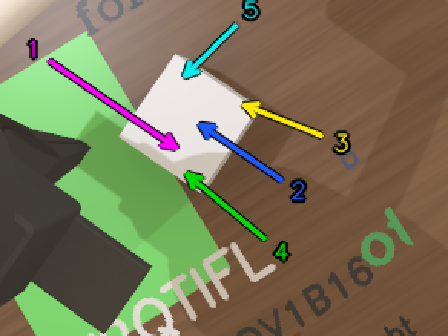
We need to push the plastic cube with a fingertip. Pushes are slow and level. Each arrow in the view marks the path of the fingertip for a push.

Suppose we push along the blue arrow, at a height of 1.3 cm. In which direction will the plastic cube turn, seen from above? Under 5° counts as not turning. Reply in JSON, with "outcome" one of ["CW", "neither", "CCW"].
{"outcome": "neither"}
